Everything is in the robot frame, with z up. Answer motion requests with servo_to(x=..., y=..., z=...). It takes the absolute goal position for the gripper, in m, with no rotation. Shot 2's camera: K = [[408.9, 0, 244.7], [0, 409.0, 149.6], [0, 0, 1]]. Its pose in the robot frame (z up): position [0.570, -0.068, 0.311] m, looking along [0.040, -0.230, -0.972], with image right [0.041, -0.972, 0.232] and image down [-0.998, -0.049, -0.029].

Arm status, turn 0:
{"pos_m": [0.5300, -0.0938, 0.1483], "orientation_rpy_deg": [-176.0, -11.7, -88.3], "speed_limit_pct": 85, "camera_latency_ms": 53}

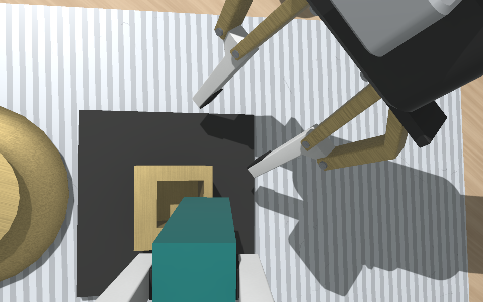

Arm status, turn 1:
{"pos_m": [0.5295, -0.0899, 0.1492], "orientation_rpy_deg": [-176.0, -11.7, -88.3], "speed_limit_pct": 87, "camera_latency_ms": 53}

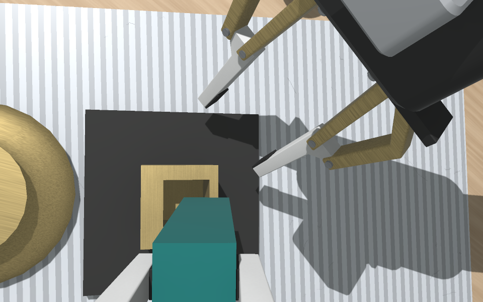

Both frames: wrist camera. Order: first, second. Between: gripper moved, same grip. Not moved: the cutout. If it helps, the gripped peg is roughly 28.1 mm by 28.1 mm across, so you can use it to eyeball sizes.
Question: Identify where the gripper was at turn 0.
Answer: [0.5300, -0.0938, 0.1483]
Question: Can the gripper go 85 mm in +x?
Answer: servo_to(x=0.6145, y=-0.0899, z=0.1492)
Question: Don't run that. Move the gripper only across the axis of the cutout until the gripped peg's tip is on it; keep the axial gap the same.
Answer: servo_to(x=0.5394, y=-0.0776, z=0.1492)
